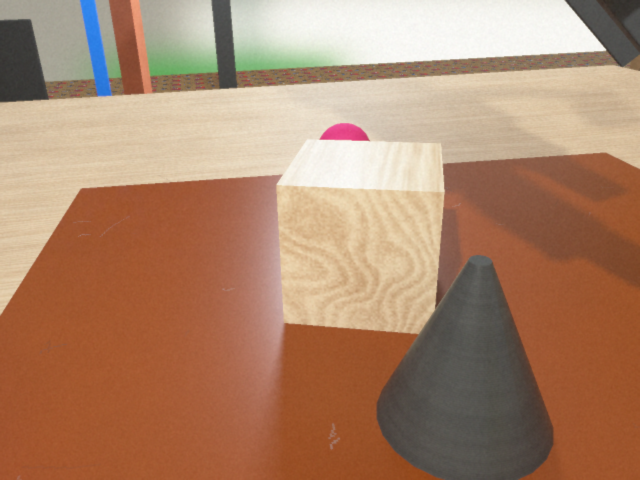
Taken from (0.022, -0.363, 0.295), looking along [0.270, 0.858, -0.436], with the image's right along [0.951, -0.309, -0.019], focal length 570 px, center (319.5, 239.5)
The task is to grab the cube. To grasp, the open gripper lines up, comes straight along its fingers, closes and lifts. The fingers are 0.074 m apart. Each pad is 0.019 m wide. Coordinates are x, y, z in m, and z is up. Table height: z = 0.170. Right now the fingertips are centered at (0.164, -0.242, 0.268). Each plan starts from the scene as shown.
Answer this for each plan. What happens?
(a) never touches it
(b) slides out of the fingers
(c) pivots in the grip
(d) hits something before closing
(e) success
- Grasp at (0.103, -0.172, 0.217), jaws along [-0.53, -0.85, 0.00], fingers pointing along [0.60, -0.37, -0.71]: e
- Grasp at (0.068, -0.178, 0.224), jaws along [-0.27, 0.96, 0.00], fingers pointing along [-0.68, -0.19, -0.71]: b
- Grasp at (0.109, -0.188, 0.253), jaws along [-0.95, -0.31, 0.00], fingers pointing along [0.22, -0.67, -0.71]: a
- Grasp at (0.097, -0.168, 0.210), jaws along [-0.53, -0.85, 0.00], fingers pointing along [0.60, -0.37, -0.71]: e
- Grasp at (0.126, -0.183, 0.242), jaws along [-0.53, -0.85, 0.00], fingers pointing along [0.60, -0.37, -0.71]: a
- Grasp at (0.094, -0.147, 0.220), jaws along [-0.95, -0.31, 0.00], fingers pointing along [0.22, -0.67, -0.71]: b
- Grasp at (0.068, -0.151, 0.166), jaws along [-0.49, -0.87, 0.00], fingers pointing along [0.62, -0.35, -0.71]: d
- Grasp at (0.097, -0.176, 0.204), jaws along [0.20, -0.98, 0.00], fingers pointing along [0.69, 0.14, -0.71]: d
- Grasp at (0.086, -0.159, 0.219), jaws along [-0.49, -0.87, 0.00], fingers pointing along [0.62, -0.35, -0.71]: e
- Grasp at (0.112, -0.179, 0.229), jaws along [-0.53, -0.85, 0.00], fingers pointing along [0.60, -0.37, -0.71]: e
